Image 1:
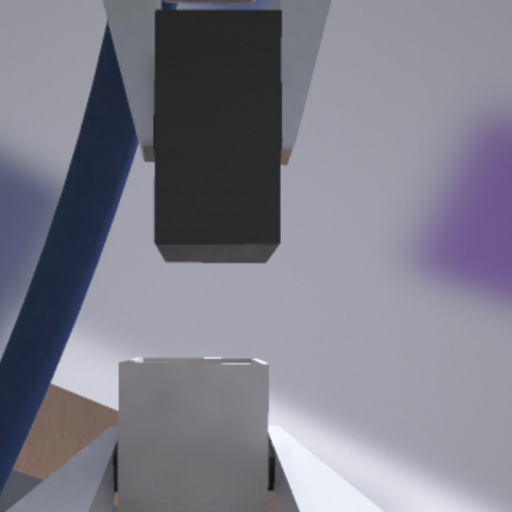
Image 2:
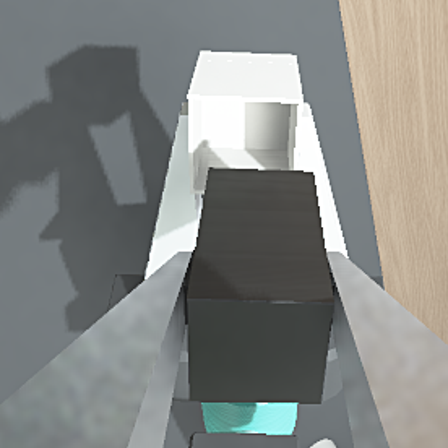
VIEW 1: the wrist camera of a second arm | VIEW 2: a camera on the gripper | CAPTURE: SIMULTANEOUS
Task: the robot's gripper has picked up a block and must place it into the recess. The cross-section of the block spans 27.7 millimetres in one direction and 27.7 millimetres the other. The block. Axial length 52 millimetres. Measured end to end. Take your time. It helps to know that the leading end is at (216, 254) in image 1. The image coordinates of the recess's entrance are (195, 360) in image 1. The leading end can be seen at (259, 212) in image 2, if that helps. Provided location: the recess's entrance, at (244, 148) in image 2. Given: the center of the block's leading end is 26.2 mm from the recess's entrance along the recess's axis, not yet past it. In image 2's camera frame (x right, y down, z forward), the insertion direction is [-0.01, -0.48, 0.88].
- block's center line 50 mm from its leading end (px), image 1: (217, 50)
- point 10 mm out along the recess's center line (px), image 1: (196, 321)
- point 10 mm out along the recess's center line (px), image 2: (243, 163)
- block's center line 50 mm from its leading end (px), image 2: (257, 349)
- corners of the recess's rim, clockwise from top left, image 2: (192, 99), (298, 103), (291, 193), (193, 190)
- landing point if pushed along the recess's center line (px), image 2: (259, 167)
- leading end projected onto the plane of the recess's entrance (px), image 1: (215, 361)
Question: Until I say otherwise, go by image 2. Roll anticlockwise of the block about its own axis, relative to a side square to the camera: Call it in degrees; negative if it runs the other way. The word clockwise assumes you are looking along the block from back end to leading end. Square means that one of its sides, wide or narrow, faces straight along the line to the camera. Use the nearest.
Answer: -2
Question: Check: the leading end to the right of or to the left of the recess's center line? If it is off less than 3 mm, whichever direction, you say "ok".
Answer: right
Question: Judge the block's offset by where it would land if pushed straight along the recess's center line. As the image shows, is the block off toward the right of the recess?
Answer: Yes
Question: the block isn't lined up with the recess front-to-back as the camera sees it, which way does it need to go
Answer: forward, toward the camera
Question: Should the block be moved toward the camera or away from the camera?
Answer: toward the camera
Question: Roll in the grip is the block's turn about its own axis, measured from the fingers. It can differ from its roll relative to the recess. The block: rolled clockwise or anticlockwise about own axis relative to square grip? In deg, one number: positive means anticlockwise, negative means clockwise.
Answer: -2
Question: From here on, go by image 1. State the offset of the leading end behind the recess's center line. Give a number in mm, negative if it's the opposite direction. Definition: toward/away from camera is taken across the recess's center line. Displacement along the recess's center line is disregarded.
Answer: -6.4
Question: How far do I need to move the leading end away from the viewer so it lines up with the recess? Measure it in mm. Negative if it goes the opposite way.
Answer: 6.4
